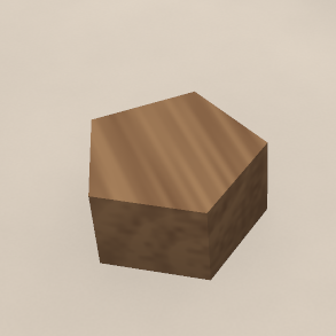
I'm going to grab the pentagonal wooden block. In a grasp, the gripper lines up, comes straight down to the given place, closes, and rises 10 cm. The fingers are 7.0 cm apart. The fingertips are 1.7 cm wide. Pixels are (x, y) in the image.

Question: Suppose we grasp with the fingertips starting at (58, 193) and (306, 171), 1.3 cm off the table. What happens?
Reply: It's held firmly, and lifts cleanly.
